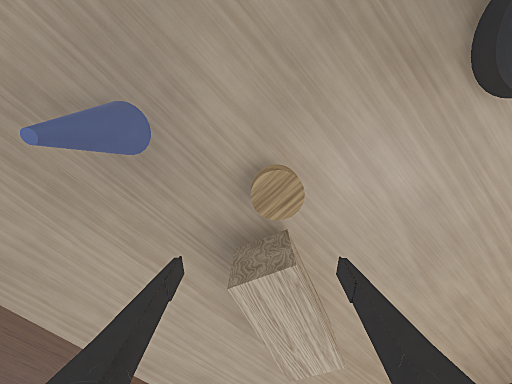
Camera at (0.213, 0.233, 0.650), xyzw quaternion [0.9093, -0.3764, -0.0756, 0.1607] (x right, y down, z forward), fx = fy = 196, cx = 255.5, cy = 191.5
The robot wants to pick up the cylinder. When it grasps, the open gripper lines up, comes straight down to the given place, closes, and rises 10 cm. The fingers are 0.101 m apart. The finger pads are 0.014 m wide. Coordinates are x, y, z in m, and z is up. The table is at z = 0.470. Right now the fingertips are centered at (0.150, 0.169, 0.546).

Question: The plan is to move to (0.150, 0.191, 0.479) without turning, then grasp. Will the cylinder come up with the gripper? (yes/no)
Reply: no

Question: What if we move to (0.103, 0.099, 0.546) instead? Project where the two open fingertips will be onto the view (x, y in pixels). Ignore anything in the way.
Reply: (217, 347) and (343, 349)

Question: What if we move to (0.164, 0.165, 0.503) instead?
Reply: (215, 223) and (334, 223)

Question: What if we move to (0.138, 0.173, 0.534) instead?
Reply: (175, 258) and (314, 259)

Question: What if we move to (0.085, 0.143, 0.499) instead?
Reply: (182, 282) and (282, 283)

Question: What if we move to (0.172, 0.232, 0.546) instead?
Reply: (117, 177) and (299, 177)

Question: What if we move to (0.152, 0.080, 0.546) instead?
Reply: (278, 330) and (412, 331)

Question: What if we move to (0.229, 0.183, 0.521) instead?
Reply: (253, 159) and (408, 158)

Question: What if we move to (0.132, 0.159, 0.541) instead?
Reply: (182, 281) and (323, 282)
